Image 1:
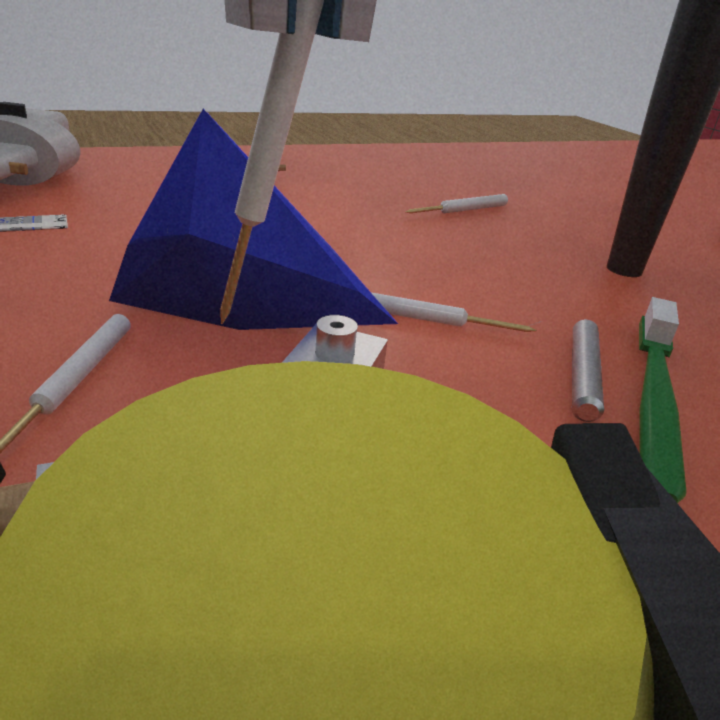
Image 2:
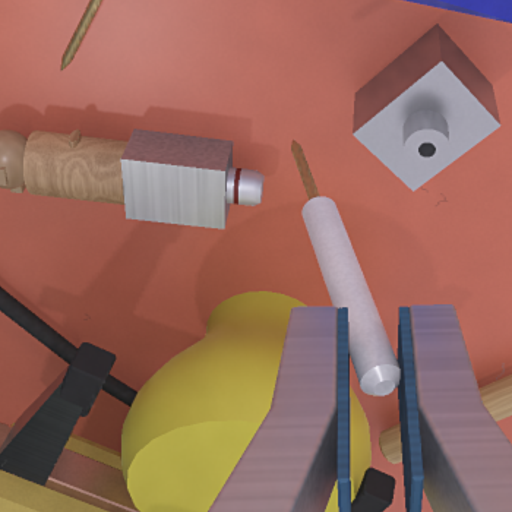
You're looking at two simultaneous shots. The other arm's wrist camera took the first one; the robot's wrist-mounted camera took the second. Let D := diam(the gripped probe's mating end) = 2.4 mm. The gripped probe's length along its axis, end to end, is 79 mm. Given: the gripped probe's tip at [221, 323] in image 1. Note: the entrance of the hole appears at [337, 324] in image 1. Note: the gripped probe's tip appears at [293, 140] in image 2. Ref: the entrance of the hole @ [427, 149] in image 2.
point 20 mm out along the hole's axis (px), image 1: [342, 256]
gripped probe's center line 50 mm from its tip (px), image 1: [273, 124]
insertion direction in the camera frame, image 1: [-0.09, 0.85, 0.52]
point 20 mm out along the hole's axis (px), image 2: [430, 198]
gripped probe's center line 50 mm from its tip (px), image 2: [343, 277]
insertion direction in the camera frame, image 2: [-0.02, -0.67, 0.74]
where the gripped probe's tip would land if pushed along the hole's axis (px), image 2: [294, 131]
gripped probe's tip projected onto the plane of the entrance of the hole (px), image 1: [222, 336]

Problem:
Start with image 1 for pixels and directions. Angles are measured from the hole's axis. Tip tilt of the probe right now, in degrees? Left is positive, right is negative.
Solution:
+14°

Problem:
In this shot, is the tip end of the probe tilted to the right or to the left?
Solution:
It's tilted to the left.

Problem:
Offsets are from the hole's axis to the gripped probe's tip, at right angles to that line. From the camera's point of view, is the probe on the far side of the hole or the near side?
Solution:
The near side

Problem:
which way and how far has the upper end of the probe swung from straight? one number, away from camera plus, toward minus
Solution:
+6°

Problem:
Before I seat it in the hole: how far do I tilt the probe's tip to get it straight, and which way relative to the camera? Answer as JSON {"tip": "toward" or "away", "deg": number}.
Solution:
{"tip": "away", "deg": 6}

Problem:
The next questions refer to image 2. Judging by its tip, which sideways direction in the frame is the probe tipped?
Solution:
Left

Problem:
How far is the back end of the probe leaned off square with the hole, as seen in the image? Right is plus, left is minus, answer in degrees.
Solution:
15°
